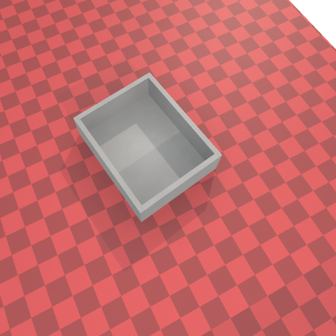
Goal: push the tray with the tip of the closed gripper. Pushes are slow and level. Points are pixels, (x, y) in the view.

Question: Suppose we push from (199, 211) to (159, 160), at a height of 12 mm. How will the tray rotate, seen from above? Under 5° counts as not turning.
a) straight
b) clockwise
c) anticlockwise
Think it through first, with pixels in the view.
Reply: In the view, it goes mostly up.
The center of mass is at (145, 145).
The push's line passes through the center of mass.
Pushing up, through the center of mass, slides it with almost no turn.
Answer: a
